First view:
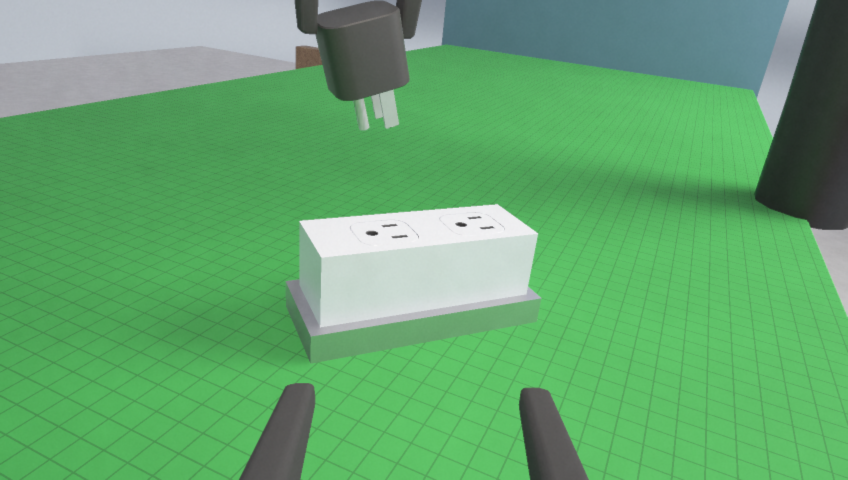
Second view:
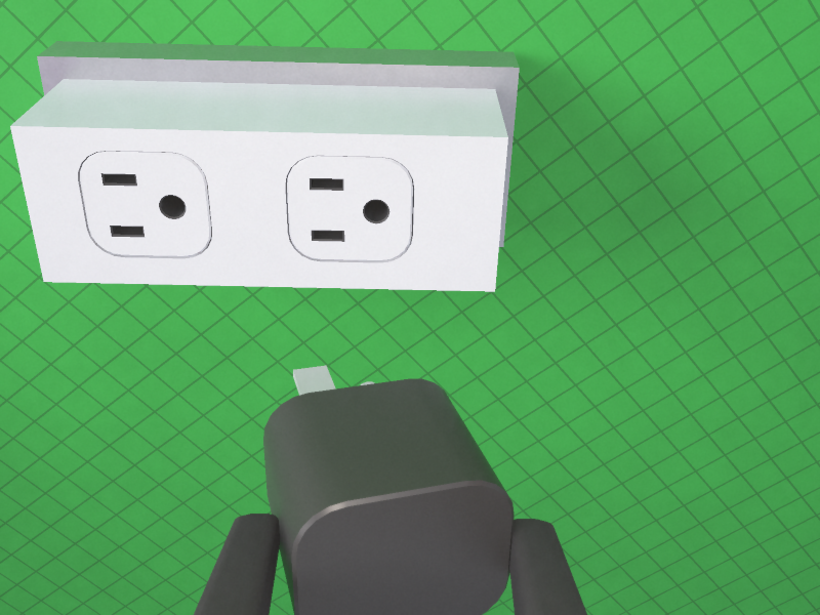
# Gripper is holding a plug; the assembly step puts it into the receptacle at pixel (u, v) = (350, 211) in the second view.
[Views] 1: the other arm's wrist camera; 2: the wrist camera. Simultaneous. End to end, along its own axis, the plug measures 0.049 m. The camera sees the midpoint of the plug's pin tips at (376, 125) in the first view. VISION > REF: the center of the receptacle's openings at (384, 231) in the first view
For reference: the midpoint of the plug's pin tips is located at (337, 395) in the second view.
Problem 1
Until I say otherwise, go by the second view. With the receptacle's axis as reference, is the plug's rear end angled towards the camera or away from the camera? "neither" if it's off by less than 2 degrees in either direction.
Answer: Towards
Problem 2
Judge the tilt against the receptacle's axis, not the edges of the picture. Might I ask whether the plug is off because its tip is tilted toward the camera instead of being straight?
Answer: No
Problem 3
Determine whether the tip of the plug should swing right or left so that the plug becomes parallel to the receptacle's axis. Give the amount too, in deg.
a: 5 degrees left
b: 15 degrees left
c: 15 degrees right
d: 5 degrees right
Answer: c
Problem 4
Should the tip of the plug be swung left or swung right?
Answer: It should be swung right.
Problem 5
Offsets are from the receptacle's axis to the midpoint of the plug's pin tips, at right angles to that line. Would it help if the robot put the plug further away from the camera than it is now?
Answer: No
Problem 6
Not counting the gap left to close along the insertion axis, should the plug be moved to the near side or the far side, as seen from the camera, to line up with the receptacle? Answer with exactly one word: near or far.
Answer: near
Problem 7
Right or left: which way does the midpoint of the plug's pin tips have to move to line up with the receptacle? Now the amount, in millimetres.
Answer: Left, 2.1 mm
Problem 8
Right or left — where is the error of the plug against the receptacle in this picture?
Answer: Right
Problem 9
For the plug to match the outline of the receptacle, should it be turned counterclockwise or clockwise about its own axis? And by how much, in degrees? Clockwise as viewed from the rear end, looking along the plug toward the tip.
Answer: 0 degrees
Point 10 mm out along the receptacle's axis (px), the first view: (385, 211)
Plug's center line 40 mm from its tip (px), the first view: (359, 35)
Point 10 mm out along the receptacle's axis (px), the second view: (347, 230)
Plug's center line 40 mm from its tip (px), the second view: (391, 529)
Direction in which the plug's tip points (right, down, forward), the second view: [-0.27, -0.42, 0.86]
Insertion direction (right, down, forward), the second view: [0.00, -0.51, 0.86]
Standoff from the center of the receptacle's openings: 44.9 mm
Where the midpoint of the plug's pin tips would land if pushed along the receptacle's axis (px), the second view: (350, 280)
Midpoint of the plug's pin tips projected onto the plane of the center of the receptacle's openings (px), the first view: (371, 216)
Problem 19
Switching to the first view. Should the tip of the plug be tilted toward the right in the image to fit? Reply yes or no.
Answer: no
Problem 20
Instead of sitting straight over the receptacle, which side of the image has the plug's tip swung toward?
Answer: Right
